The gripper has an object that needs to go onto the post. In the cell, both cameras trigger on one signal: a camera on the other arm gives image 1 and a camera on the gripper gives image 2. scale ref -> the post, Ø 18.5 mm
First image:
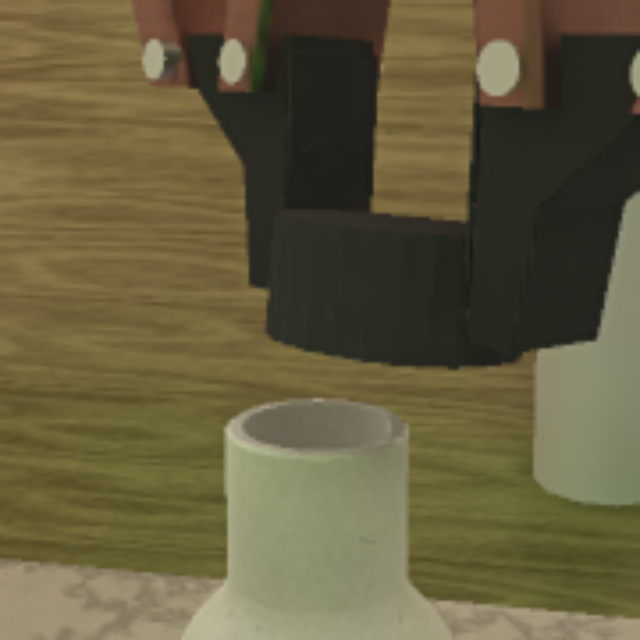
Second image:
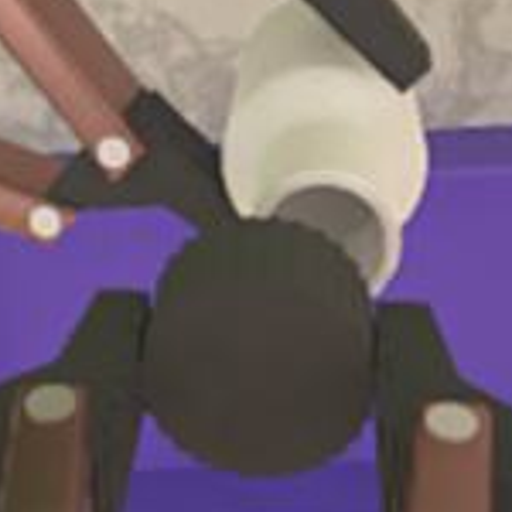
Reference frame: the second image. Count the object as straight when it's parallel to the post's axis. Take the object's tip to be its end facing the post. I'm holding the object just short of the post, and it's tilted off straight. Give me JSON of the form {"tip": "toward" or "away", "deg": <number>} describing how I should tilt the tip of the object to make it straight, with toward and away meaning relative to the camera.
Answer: {"tip": "away", "deg": 7}

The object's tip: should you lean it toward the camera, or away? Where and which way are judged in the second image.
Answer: away

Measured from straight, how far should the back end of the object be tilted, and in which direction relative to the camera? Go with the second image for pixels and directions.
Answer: 7°, toward the camera

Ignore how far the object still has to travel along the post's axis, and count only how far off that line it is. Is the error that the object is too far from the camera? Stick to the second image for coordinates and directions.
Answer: Yes

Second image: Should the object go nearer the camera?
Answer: Yes

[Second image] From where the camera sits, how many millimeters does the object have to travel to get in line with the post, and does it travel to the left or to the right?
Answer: 6.7 mm, to the right
